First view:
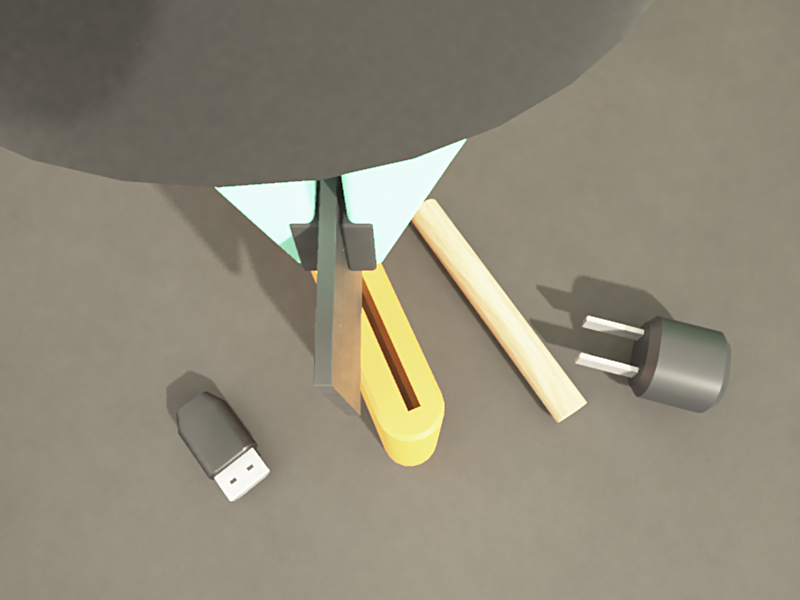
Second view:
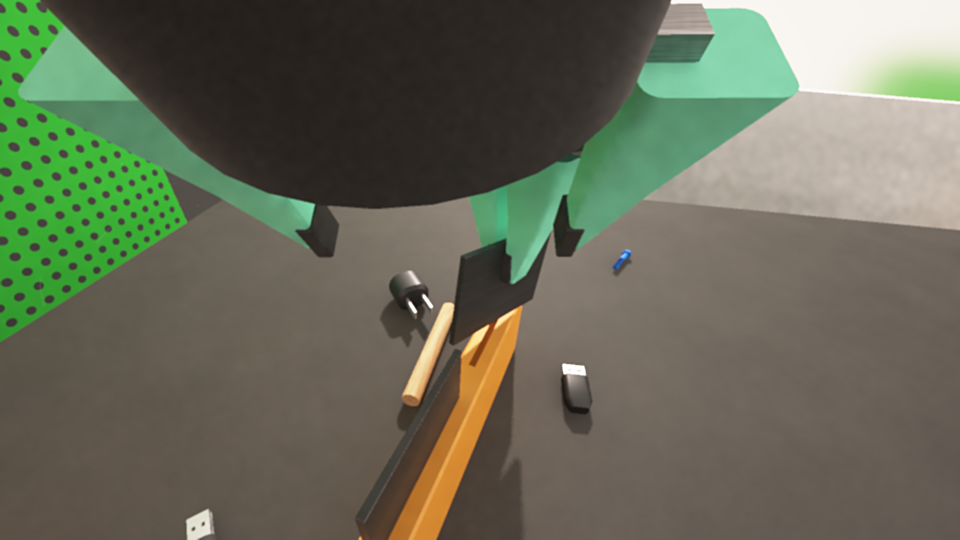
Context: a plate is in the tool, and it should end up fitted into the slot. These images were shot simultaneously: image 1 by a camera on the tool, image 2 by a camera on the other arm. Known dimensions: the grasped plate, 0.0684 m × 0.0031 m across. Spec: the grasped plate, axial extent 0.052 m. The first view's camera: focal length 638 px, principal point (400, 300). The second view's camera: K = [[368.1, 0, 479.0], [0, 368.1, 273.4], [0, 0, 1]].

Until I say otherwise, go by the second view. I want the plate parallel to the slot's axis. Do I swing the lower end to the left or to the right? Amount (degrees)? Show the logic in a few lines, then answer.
Lower end at (495, 318)
20 mm back along its center line: (501, 290)
If it were straight, that would be at (498, 291)
The difference has a component of 2.7 px to the right
At about 1.86 px/mm, that's 2.7 / 1.86 = 1.5 mm
Its top leans asin(1.5 / 20) = 4° that way, so its lower end points to the left
=> right, 4°
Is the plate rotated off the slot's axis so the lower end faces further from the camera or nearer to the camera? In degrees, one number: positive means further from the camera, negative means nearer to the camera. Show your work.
If it were straight, the plate would be seen about 47° from end-on
It's seen about 51° from end-on
Its top leans 51 - 47 = 4° further from the camera, so its lower end points nearer to the camera
=> -4
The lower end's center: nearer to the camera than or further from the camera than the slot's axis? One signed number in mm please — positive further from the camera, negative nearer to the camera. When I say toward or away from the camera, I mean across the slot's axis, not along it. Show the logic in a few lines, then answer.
The second view: lower end at (495, 318), slot at (493, 322)
The first view: lower end at (356, 281), slot at (362, 290)
Let g be the gap along the axis, d the offset away from the second view's camera, and s the offset to the right in the second view
s ≈ 0.5 mm
In the second view it looks 2.4 mm out along the axis: 0.73 g + 0.69 d = 2.4
In the first view it looks 2.5 mm out along the axis: 0.38 g - 0.83 d - 0.41 s = 2.5
Solving: g = 4.4 mm, d = -1.2 mm
=> -1.2
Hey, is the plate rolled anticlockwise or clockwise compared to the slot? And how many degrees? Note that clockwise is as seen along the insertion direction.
clockwise, 23°
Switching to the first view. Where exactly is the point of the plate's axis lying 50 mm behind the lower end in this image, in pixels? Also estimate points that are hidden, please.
(329, 199)
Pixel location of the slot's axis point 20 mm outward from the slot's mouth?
(356, 258)
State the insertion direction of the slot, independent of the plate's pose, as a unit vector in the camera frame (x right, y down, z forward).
[0.01, 0.36, 0.93]
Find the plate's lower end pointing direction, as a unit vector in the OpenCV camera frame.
[0.03, 0.27, 0.96]
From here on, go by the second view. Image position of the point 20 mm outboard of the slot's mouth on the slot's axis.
(496, 296)
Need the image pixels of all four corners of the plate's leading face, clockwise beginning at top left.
(448, 343), (528, 296), (532, 299), (453, 346)
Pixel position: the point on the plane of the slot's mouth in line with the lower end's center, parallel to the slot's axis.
(494, 324)
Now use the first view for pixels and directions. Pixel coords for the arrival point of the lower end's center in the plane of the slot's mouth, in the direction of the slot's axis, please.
(357, 287)
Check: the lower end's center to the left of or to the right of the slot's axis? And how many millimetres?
left, 1.0 mm
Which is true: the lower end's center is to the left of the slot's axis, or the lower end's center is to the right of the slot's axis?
left
